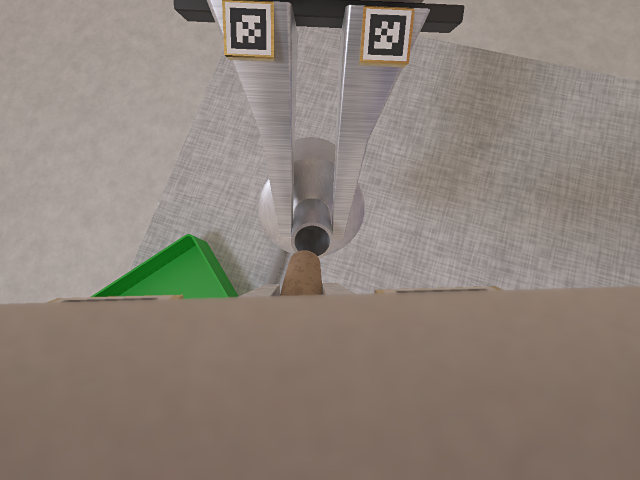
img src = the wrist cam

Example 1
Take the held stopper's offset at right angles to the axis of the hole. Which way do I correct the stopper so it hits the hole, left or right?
right
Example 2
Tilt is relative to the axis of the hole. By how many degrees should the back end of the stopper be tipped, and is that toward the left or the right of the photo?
2°, toward the right.
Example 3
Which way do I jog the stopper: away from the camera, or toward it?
toward
